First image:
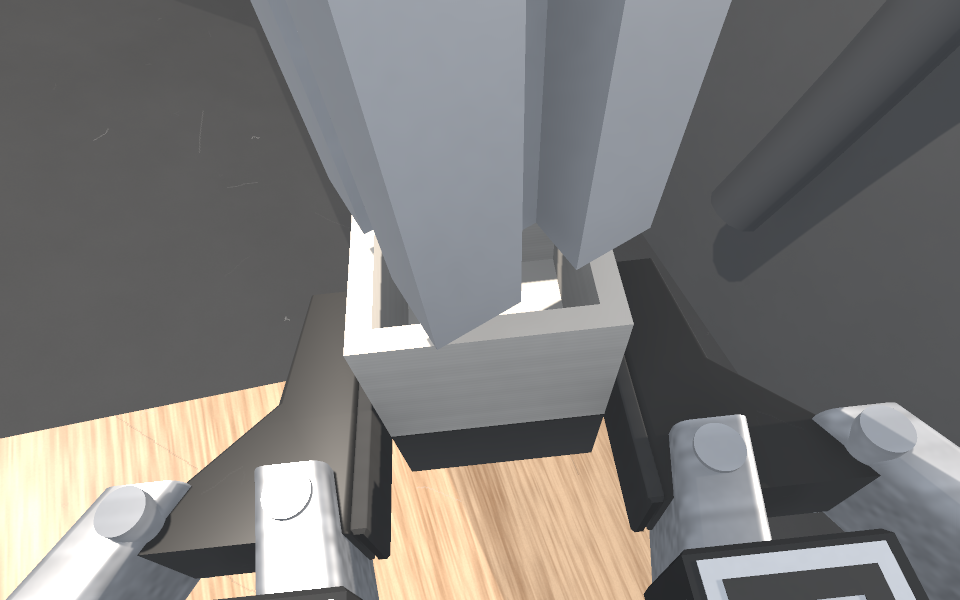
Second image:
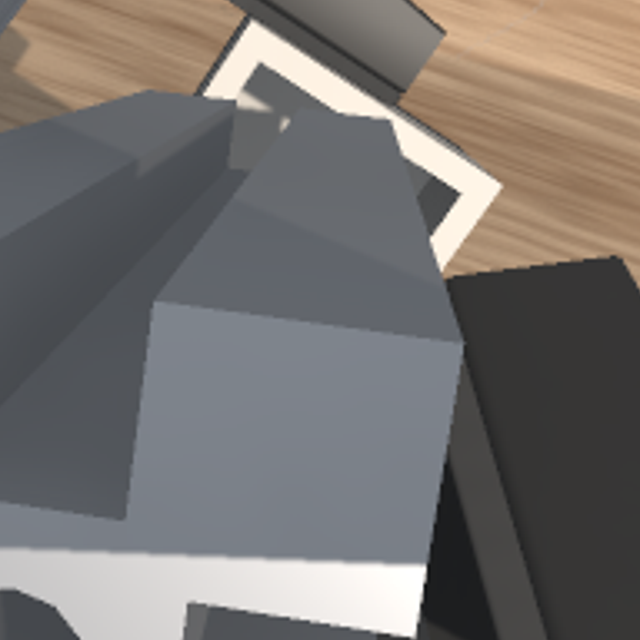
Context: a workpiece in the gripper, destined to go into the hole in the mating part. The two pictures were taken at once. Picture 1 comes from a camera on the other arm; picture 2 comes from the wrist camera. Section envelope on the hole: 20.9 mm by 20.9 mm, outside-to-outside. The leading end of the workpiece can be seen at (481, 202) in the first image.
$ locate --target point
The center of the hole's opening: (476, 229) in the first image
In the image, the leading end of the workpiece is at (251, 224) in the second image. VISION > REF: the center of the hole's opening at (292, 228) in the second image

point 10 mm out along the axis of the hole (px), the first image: (467, 153)
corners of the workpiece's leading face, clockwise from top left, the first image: (329, 178), (515, 90), (650, 227), (437, 350)
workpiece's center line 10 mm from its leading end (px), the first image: (473, 109)
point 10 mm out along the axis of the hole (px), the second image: (295, 246)
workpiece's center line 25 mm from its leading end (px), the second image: (230, 261)
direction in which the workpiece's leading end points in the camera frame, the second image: [0.17, -0.20, 0.96]
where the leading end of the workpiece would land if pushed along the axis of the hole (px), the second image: (250, 211)
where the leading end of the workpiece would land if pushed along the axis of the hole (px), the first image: (486, 258)

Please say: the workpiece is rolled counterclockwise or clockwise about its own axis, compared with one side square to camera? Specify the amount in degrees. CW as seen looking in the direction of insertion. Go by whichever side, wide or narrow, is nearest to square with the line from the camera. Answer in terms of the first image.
28 degrees counterclockwise

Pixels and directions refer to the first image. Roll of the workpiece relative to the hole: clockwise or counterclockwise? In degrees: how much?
26 degrees counterclockwise

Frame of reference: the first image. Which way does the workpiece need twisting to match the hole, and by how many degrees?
Clockwise, 26°

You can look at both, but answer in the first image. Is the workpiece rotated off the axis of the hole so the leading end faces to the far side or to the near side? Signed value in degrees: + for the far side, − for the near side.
4

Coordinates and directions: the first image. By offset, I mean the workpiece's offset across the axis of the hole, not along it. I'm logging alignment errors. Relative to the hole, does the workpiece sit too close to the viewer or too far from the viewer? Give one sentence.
It sits too close to the viewer.

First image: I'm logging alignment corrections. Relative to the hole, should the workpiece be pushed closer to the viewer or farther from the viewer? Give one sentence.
It should be pushed farther from the viewer.

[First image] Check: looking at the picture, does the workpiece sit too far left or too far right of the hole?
Too far right

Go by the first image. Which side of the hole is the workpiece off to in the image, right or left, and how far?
Right, 0.8 mm

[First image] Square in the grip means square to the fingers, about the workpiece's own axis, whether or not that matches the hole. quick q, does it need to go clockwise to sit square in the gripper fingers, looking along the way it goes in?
no

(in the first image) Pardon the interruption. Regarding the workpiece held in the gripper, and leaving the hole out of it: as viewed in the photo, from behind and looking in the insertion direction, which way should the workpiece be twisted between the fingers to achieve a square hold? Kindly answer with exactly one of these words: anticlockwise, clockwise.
anticlockwise
